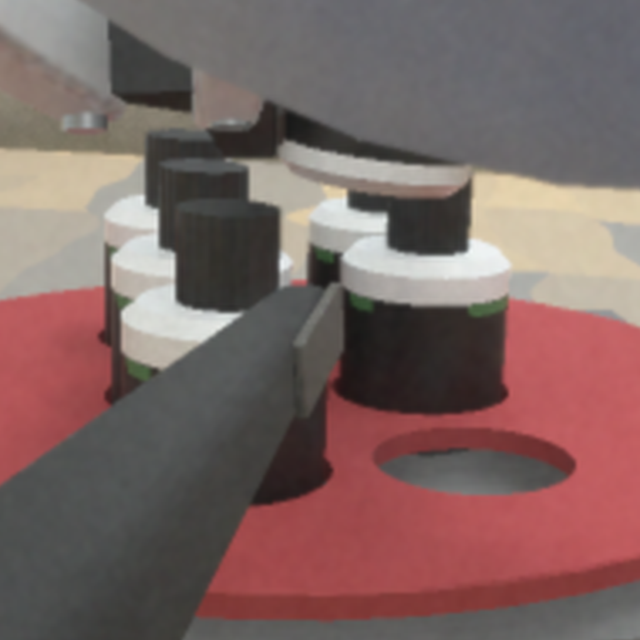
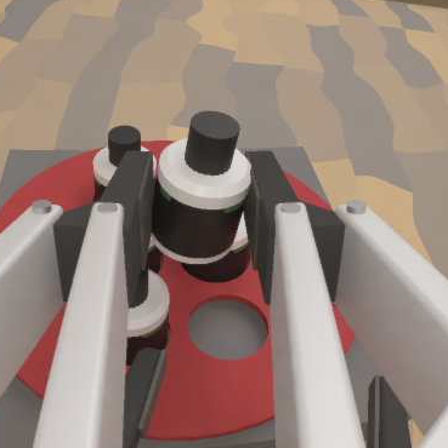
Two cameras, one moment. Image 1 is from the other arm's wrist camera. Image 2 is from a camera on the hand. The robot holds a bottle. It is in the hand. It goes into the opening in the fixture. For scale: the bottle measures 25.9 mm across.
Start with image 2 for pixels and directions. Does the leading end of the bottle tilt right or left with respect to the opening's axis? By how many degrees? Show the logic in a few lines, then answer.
Leading end at (191, 236)
30 mm back along its center line: (207, 161)
If it were straight, that would be at (197, 160)
The difference has a component of 9.9 px right
At about 3.7 px/mm, that's 9.9 / 3.7 = 2.7 mm
Its upper end leans asin(2.7 / 30) = 5° that way, so its leading end points left
=> Left, 5°
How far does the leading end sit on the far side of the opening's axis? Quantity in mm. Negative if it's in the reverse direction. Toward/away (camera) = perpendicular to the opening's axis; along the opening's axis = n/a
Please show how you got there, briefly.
Image 2: leading end at (191, 236), opening at (228, 326)
Image 1: leading end at (372, 180), opening at (474, 459)
Let g be the gap along the axis, d the offset away from image 2's camera, and s the offset to the right in image 2
s ≈ -15.9 mm
In image 2 it looks 25.0 mm out along the axis: 0.56 g + 0.83 d + 0.06 s = 25.0
In image 1 it looks 36.7 mm out along the axis: 0.94 g + 0.33 d + 0.01 s = 36.7
Solving: g = 37.0 mm, d = 6.3 mm
=> 6.3
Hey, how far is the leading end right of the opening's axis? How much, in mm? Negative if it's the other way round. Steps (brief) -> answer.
Leading end at (191, 236), opening at (228, 326)
Gap along the axis ≈ 36.8 mm
Pushed straight in, it lands at (185, 305)
Its miss has a component of 45.7 px left
Scale that way ≈ 2.87 px/mm
Offset = 45.7 / 2.87 = 15.9 mm
=> -15.9
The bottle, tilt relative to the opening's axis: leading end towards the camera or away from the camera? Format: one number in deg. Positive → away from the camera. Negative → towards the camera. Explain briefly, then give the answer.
Leading end at (191, 236)
30 mm back along its center line: (207, 161)
If it were straight, that would be at (197, 160)
The difference has a component of 1.1 px away from the camera
At about 2.27 px/mm, that's 1.1 / 2.27 = 0.5 mm
Its upper end leans asin(0.5 / 30) = 1° that way, so its leading end points towards the camera
=> -1
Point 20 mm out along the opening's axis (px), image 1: (483, 318)
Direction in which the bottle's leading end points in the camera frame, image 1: [-0.16, 0.97, 0.20]
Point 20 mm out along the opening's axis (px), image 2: (235, 292)
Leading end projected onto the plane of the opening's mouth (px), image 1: (361, 439)
